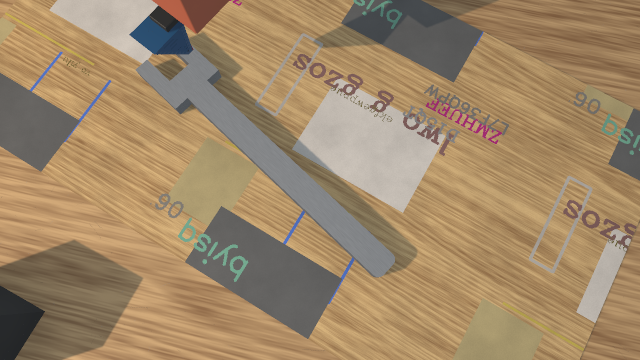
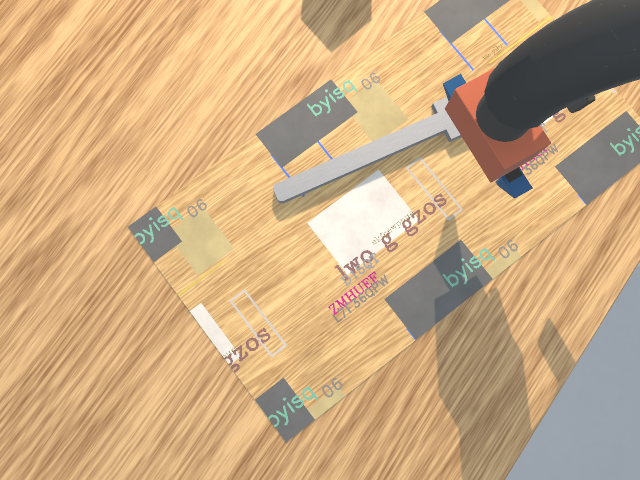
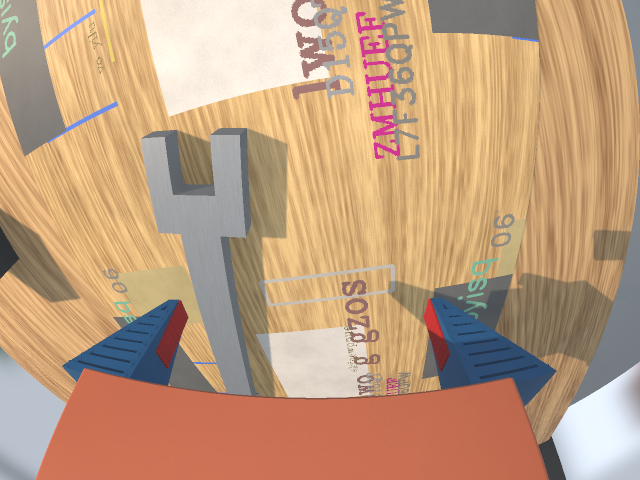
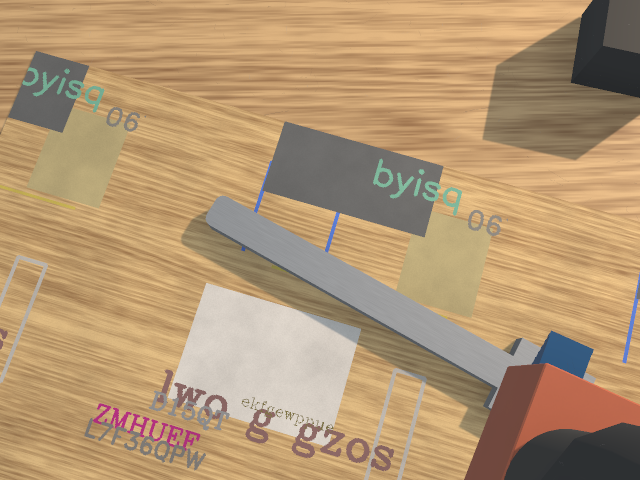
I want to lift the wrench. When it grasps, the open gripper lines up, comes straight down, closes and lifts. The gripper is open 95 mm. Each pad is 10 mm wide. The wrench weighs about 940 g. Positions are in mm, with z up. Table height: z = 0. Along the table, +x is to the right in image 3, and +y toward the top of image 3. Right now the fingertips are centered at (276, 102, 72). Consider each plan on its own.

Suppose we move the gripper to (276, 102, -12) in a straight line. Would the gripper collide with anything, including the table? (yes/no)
yes

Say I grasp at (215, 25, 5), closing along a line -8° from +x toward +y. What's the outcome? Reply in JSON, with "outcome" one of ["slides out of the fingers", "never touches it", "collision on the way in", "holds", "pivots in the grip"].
{"outcome": "holds"}

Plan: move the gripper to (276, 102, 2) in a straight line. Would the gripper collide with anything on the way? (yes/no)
yes

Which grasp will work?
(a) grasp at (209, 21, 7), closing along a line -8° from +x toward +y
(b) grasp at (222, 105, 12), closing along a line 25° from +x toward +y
(a)

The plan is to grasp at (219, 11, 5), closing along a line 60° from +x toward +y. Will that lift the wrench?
No.

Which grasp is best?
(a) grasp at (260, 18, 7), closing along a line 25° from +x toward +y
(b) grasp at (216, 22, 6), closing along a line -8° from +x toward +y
(b)

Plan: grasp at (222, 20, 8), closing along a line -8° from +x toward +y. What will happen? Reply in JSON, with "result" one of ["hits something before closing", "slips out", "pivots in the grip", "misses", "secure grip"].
{"result": "secure grip"}

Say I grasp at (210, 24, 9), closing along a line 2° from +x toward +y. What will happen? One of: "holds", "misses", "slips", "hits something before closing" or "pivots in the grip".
holds
